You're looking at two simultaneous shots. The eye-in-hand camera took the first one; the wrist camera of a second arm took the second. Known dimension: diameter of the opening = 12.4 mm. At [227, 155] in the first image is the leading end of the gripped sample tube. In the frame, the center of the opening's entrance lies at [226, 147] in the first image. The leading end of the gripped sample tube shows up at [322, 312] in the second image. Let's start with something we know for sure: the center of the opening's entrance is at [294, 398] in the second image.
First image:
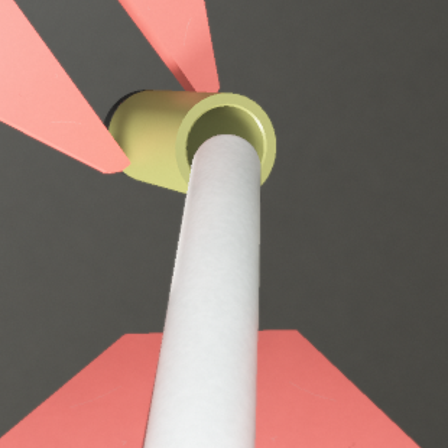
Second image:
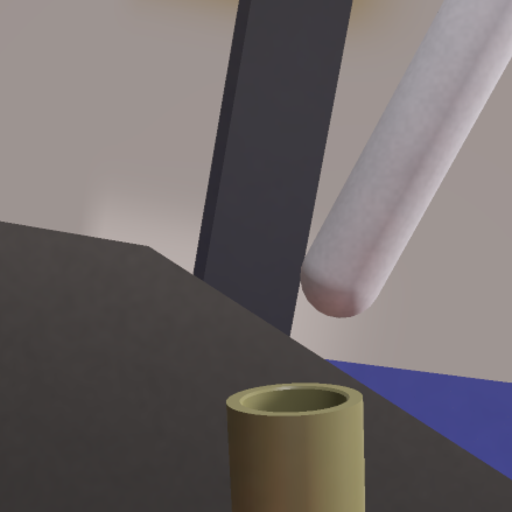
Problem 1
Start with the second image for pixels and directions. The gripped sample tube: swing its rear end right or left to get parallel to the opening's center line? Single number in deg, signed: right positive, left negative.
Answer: -30
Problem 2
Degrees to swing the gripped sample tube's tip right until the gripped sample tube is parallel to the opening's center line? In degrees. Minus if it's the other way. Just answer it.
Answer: 30
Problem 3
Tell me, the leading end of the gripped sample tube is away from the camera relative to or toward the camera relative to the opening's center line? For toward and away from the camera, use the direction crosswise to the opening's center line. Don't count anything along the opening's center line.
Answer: Toward
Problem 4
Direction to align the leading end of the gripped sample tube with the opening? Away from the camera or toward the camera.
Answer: Away
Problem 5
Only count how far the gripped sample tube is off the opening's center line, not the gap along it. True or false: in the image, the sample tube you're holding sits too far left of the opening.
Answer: False
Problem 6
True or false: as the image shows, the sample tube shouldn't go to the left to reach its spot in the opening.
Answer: False
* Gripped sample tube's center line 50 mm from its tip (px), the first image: [208, 357]
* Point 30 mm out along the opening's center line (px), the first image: [318, 162]
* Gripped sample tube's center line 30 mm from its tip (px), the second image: [453, 73]
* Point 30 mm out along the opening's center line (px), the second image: [285, 139]
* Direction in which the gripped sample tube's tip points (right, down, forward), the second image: [-0.49, 0.86, 0.15]
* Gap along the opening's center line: 10.6 mm
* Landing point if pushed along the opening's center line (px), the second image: [324, 402]
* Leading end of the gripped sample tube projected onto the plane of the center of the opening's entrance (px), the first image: [200, 151]
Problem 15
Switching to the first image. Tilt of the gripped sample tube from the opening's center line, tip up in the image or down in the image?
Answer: Up
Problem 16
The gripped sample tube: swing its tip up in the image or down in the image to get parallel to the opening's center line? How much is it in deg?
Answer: Down, 22°
